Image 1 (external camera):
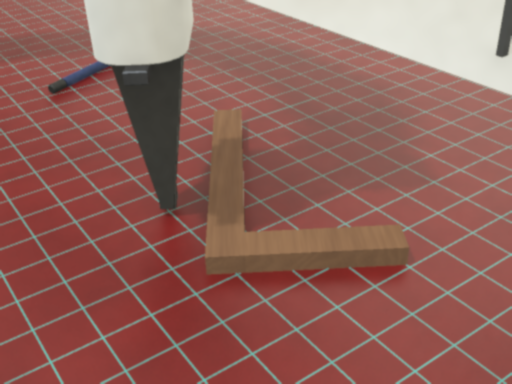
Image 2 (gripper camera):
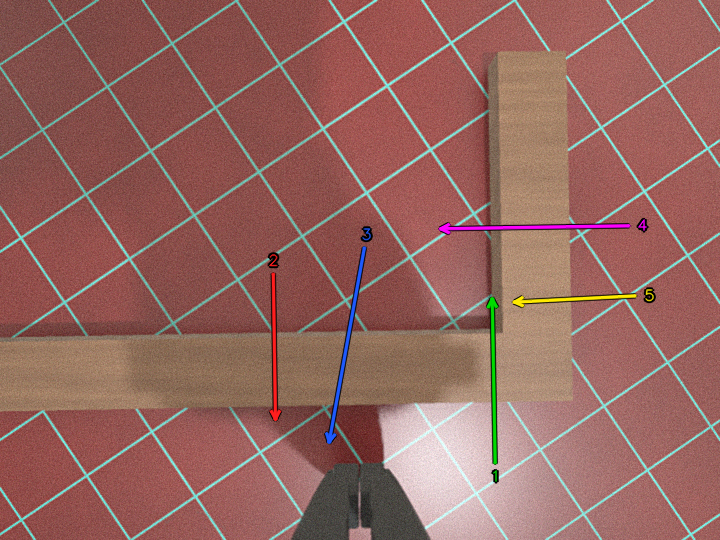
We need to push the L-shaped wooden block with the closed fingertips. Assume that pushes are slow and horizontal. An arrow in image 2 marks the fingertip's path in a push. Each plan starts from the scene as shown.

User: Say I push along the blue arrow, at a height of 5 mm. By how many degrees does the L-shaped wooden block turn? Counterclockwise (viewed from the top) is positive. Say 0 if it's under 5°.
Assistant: 0

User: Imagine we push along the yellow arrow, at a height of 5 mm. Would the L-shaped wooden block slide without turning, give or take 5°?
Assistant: Yes

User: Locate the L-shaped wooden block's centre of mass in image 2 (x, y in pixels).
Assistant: [355, 312]
